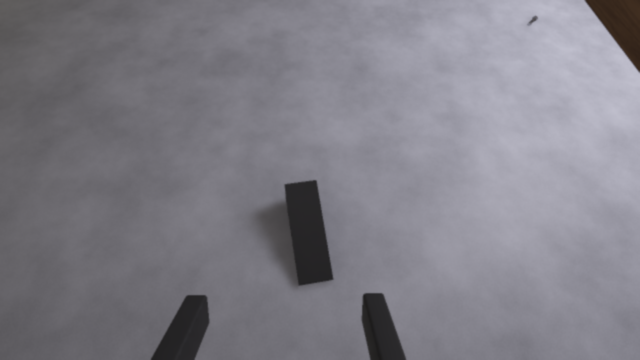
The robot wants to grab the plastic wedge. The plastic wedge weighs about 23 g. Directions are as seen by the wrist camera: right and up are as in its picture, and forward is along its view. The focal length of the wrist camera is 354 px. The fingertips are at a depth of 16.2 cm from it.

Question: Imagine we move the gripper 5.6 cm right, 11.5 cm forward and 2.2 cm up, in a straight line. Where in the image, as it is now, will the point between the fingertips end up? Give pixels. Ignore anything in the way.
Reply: (371, 227)

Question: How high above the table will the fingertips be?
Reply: 0.6 cm

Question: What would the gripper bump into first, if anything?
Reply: The plastic wedge
